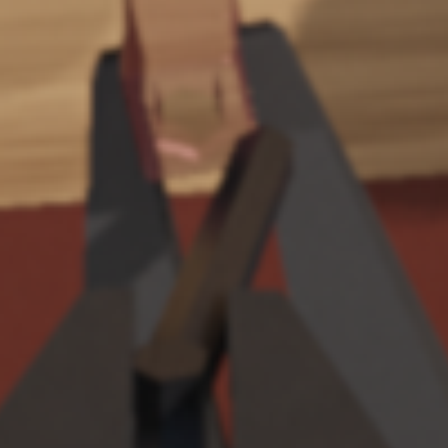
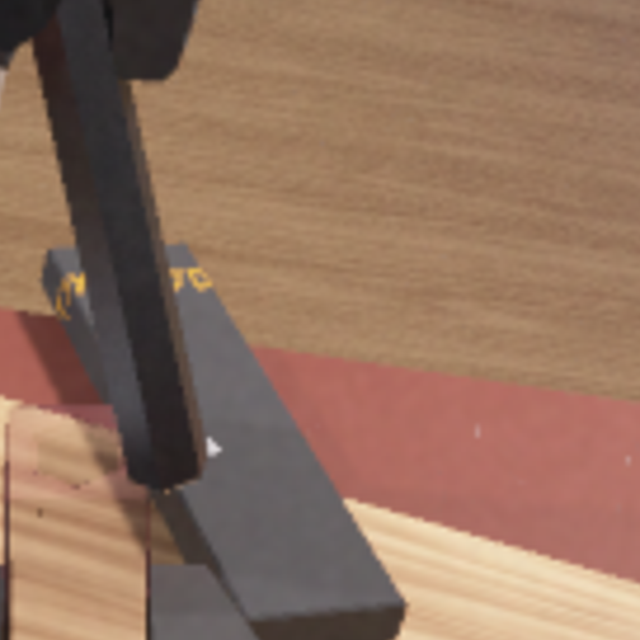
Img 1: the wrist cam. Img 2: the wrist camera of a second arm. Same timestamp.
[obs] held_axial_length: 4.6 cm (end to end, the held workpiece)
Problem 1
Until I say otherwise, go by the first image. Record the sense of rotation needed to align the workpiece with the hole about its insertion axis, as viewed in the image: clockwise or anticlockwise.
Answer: anticlockwise

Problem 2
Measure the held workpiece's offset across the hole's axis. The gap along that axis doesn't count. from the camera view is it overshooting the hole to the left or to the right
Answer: to the right

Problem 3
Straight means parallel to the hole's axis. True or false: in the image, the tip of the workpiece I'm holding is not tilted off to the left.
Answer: True

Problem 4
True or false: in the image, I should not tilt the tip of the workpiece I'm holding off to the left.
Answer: False

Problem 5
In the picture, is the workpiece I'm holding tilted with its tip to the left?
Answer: No

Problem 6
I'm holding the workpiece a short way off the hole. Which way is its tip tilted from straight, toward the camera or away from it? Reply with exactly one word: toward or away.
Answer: away

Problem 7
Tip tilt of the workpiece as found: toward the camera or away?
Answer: As found, the tip is tilted 5° away from the camera.

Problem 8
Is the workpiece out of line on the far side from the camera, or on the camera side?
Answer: On the far side from the camera, 2.9 mm.

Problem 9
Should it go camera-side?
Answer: Yes.

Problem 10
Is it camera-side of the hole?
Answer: No.
